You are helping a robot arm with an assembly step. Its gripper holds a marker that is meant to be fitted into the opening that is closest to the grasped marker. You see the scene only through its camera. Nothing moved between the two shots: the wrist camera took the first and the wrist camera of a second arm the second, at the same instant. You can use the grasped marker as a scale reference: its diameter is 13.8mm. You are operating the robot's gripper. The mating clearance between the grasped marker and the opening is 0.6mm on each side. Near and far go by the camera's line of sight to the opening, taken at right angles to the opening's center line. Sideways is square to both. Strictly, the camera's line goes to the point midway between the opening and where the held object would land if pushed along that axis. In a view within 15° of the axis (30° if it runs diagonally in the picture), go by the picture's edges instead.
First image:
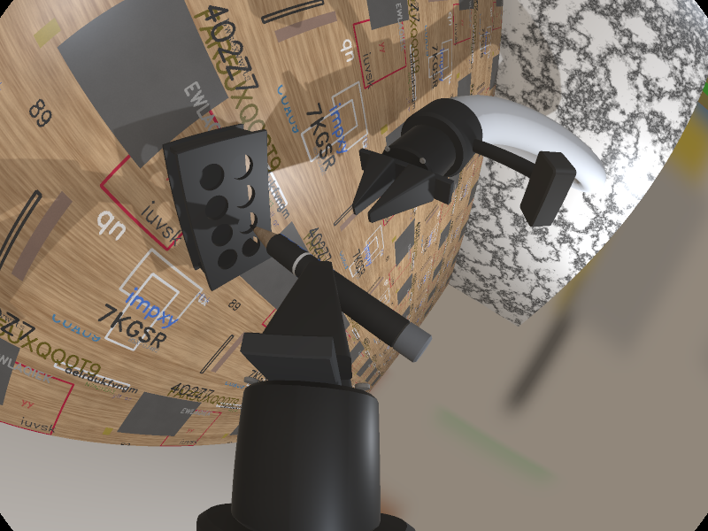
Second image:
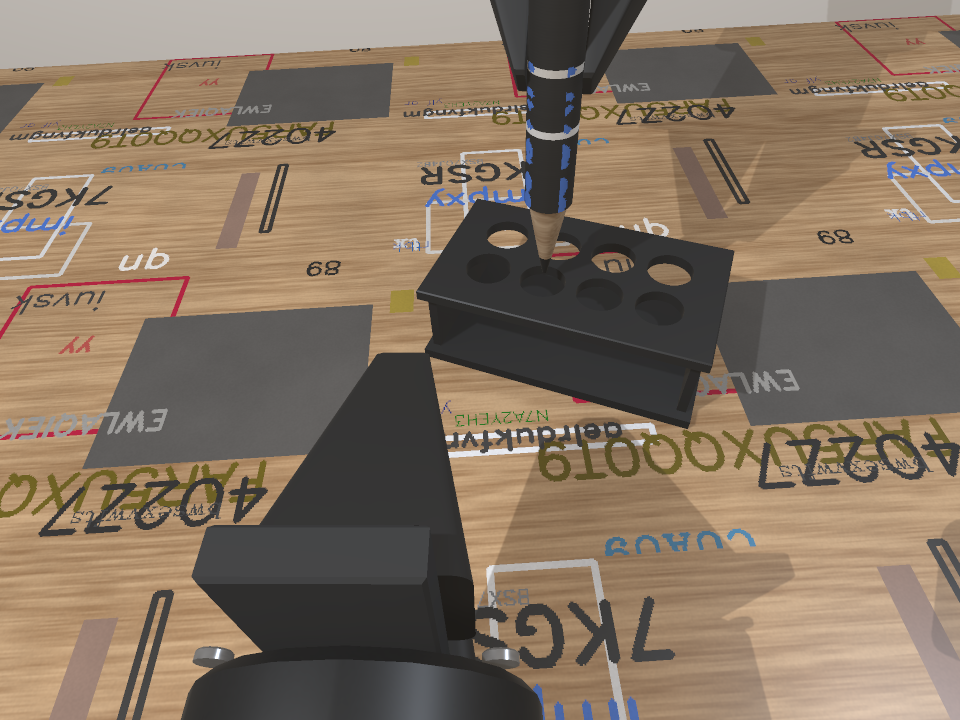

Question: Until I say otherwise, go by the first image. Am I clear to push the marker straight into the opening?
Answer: Yes. It's lined up and straight, so slide it straight in.
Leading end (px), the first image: (250,225)
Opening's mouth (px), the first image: (247,223)
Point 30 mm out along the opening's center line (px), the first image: (275,244)
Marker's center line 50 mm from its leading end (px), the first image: (303,264)
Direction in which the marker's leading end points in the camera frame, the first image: [-0.76, -0.49, 0.42]
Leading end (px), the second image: (544,271)
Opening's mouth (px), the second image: (542,280)
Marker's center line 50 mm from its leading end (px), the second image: (552,125)
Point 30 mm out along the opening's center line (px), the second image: (547,203)
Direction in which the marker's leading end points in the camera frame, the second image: [0.04, 0.65, 0.75]
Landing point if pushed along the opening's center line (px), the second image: (543,280)
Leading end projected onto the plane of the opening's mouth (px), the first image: (247,223)
